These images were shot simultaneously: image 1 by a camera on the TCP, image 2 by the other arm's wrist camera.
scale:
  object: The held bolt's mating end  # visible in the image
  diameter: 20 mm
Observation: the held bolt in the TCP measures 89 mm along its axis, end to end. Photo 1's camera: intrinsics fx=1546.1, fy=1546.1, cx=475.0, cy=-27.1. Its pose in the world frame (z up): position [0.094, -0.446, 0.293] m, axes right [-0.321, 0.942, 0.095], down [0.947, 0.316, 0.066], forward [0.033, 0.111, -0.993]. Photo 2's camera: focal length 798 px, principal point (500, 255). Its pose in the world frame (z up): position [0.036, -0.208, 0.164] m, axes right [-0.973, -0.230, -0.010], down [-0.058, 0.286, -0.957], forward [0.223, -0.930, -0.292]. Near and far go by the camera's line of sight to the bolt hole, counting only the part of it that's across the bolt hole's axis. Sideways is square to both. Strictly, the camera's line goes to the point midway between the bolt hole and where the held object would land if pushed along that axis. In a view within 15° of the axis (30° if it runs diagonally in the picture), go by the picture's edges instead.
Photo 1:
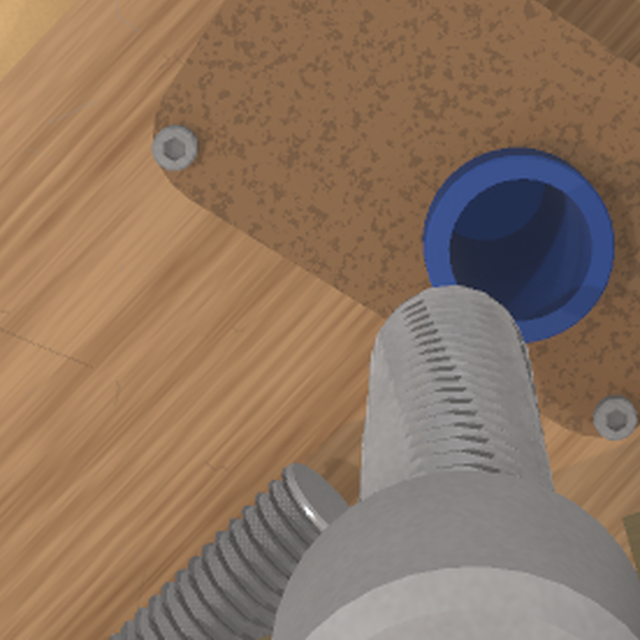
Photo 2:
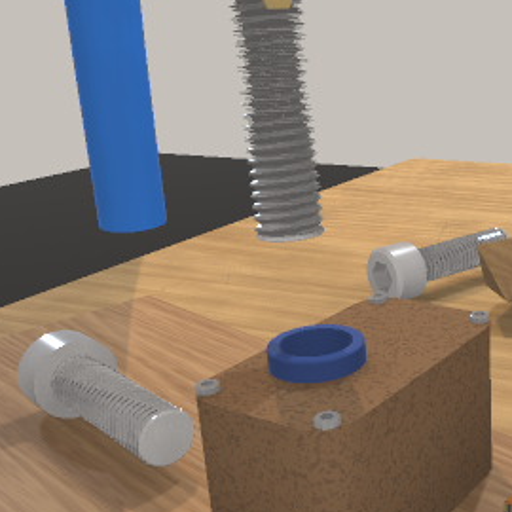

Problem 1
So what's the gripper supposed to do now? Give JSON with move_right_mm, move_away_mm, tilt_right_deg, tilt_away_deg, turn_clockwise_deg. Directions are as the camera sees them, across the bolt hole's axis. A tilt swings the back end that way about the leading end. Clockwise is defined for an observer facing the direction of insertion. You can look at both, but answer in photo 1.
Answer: {"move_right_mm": 14.1, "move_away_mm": -2.0, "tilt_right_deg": 4, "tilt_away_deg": 0, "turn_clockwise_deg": 0}
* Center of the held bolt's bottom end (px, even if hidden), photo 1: (450, 359)
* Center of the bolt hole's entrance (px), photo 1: (521, 250)
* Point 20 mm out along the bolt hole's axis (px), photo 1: (539, 287)
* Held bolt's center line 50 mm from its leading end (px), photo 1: (458, 540)
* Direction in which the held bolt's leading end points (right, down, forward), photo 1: [-0.03, -0.09, 1.00]
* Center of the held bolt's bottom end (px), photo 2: (290, 235)
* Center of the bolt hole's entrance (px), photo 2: (316, 341)
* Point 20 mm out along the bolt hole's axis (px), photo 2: (310, 275)
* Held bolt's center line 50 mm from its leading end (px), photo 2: (272, 58)
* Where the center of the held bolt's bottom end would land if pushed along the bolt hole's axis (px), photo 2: (298, 326)
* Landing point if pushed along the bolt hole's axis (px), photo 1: (434, 297)
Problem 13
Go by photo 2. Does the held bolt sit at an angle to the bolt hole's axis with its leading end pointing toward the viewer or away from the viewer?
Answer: Toward
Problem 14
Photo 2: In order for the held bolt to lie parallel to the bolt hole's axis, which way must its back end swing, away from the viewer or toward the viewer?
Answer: Toward
